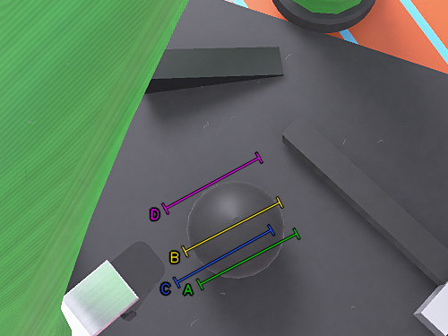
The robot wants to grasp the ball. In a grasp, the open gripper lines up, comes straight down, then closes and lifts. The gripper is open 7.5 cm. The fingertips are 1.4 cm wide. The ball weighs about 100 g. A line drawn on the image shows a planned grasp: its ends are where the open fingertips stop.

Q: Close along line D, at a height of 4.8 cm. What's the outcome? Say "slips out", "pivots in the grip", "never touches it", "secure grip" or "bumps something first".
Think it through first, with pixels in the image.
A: Open fingertips: [165, 208] and [259, 157]
Way in: clear.
The fingers overlap it by 0.7 cm from their tips.
They meet a corner or a slope.
That's too steep for friction to hold.
Answer: slips out
